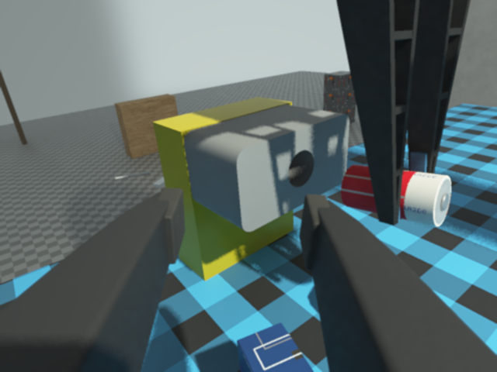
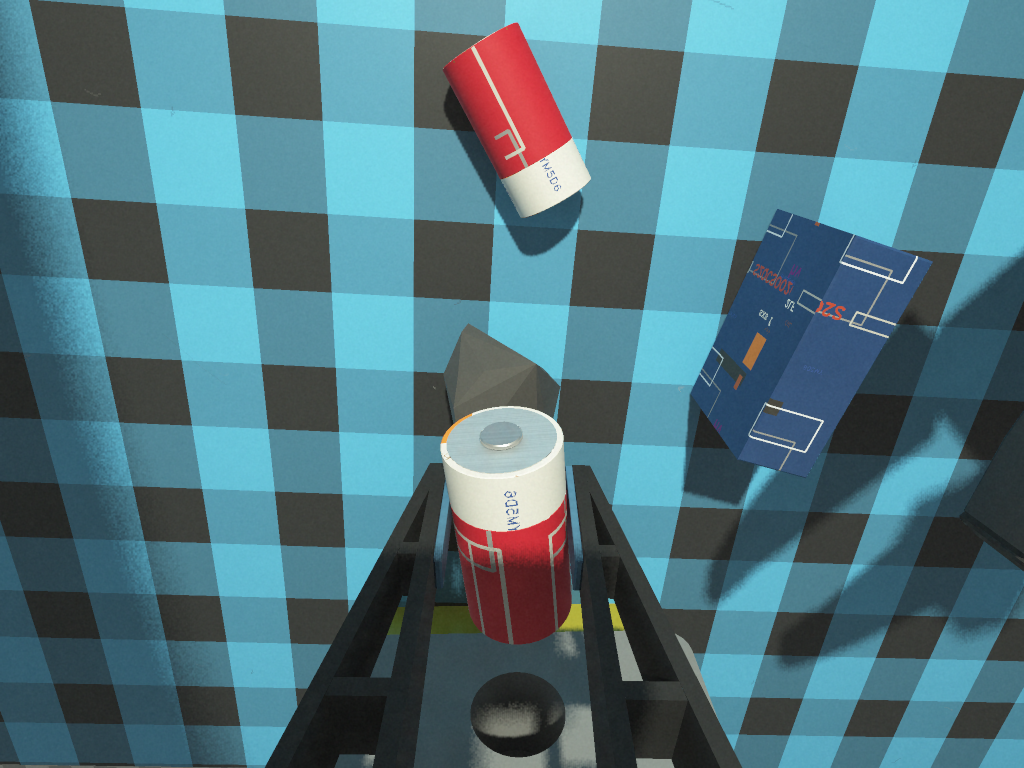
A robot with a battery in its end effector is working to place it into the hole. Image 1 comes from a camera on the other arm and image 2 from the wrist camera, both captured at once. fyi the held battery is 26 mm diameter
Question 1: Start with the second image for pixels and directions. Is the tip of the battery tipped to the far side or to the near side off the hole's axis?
far side
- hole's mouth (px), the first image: (301, 168)
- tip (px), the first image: (351, 185)
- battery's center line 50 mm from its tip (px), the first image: (443, 201)
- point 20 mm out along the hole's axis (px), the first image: (325, 176)
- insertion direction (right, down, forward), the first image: [-0.64, -0.29, 0.71]
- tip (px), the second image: (520, 600)
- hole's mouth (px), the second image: (518, 711)
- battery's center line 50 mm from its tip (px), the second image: (501, 438)
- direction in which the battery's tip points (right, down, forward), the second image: [0.09, 0.86, 0.50]
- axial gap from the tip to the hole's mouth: 39.9 mm
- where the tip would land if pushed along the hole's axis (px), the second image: (517, 711)
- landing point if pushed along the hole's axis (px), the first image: (301, 169)
